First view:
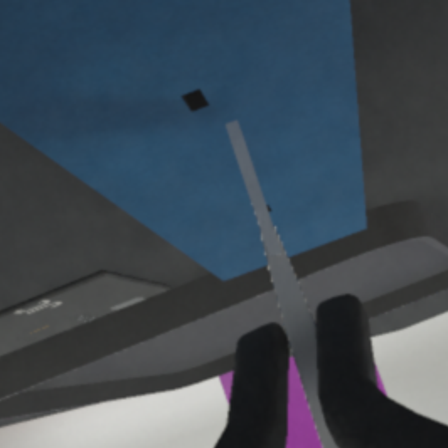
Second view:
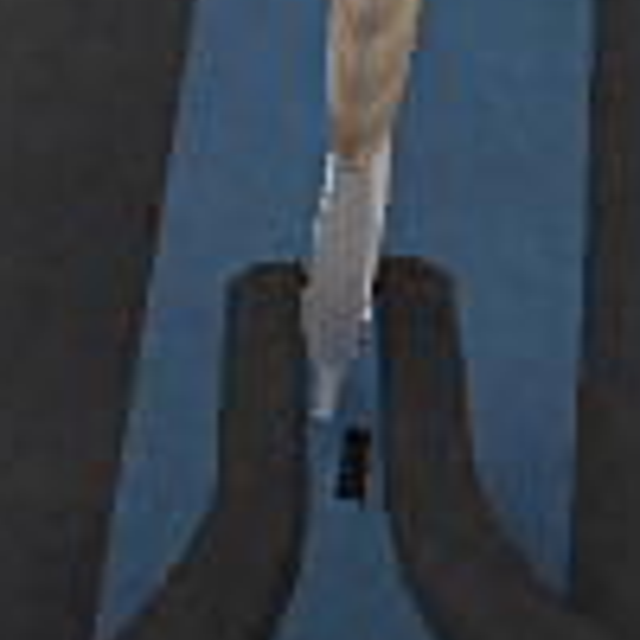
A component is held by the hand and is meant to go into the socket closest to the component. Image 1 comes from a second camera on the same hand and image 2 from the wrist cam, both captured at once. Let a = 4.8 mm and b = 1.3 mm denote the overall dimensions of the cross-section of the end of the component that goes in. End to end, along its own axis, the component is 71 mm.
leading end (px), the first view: (233, 128)
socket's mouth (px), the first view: (195, 100)
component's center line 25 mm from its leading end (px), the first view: (309, 355)
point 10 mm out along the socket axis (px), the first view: (229, 193)
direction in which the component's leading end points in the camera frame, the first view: [-0.32, -0.95, 0.07]
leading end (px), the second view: (329, 388)
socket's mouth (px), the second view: (353, 464)
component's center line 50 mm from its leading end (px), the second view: (360, 128)
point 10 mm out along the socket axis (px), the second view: (356, 438)
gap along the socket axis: 2 mm
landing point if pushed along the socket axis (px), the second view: (329, 395)
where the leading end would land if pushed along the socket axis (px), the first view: (225, 107)
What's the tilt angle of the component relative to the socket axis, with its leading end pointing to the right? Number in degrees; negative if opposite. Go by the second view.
-1
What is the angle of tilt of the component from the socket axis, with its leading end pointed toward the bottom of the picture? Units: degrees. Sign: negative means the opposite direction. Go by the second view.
1
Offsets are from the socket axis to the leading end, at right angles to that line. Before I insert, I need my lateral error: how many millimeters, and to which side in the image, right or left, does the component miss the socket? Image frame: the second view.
2 mm, left
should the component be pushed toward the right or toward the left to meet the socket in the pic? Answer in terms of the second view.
toward the right
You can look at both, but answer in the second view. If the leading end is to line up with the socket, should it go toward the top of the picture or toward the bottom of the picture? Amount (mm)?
down, 5 mm
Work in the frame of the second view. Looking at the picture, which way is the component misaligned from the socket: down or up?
Up
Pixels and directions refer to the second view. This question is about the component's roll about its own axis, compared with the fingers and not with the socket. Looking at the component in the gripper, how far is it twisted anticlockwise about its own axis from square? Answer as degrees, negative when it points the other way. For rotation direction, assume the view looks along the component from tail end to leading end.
-11
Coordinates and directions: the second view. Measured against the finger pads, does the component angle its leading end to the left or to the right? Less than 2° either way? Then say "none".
left
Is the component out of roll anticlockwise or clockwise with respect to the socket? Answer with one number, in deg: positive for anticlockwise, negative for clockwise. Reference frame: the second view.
-4
